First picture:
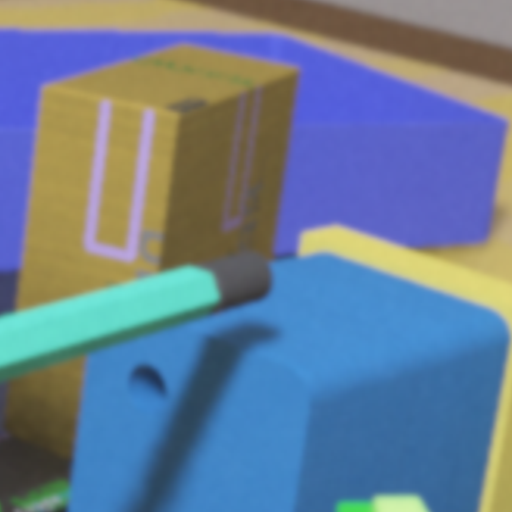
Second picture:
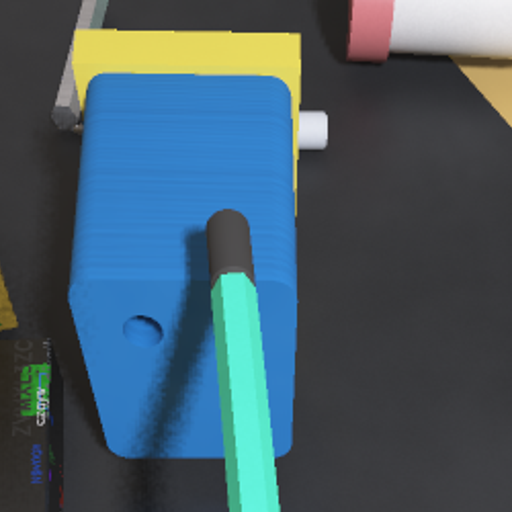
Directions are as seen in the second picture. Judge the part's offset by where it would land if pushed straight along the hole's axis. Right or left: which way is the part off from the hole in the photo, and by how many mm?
Right, 14.8 mm
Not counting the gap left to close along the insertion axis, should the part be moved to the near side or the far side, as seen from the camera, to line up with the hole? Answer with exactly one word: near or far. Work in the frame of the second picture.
far
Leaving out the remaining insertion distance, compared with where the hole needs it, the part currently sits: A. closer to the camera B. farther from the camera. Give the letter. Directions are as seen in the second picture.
A
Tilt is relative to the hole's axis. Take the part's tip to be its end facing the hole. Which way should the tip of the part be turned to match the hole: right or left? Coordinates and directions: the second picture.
Right
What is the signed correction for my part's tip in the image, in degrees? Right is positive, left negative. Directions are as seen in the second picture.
4.3°
